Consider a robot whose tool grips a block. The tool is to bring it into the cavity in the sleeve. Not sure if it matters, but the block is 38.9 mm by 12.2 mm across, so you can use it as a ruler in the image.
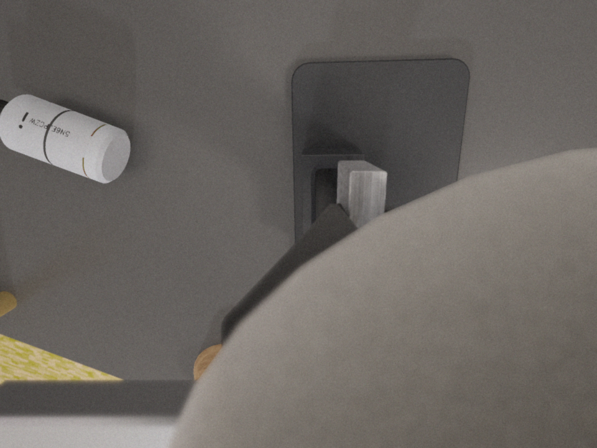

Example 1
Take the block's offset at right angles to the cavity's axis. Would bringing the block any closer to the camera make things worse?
Yes
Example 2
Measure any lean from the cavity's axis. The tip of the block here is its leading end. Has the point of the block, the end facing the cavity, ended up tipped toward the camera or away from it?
Away from it
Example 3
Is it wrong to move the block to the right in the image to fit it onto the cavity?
Yes
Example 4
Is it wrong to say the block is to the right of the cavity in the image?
No
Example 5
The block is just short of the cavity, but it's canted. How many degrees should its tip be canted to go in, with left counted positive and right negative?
-4°
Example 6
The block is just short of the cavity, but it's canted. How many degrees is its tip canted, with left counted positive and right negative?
+4°
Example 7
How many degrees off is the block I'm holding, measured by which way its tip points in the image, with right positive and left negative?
-4°
